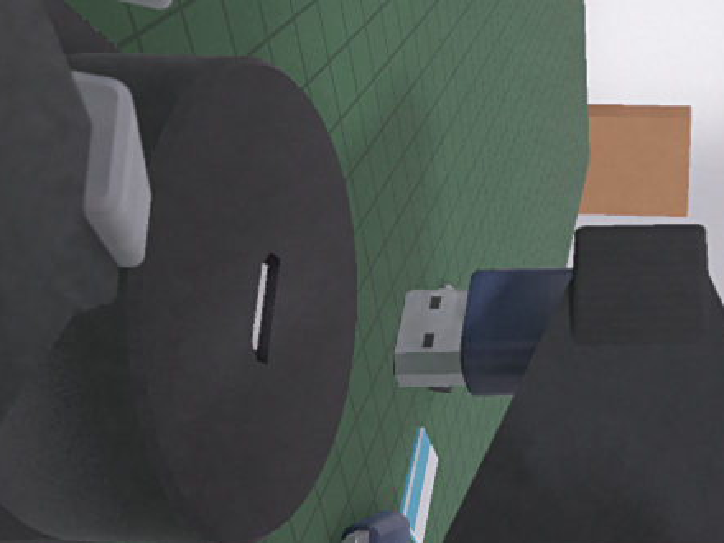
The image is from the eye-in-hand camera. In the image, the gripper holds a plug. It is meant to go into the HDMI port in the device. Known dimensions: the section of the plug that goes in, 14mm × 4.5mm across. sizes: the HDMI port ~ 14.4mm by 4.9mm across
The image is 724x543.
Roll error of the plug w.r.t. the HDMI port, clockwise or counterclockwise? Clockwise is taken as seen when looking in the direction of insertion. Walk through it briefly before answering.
Across its tip, its midline runs from [393, 376] to [411, 291]
Matched to the HDMI port, that would run from [400, 386] to [405, 280]
So it's rolled about 26° clockwise
=> Clockwise
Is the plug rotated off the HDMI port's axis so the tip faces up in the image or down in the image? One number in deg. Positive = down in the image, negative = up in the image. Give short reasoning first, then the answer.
Tip at [402, 332]
10 mm back along its center line: [479, 331]
If it were straight, that would be at [479, 335]
The difference has a component of 3.8 px up in the image
At about 7.71 px/mm, that's 3.8 / 7.71 = 0.5 mm
Its tail end leans asin(0.5 / 10) = 3° that way, so its tip points down in the image
=> +3
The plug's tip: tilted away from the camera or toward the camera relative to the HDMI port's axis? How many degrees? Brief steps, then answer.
Tip at [402, 332]
10 mm back along its center line: [479, 331]
If it were straight, that would be at [479, 335]
The difference has a component of 0.2 px away from the camera
At about 1.64 px/mm, that's 0.2 / 1.64 = 0.1 mm
Its tail end leans asin(0.1 / 10) = 1° that way, so its tip points toward the camera
=> Toward, 1 degree
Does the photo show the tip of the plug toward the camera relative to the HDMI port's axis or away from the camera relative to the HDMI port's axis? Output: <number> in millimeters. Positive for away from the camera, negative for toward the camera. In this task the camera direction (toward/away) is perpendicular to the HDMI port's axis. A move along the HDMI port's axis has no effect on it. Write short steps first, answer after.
Tip at [402, 332], HDMI port at [265, 306]
Gap along the axis ≈ 17.7 mm
Pushed straight in, it lands at [268, 328]
Its miss has a component of 3.6 px away from the camera
Scale that way ≈ 3.44 px/mm
Offset = 3.6 / 3.44 = 1.0 mm
=> +1.0
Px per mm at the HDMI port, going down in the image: 7.7
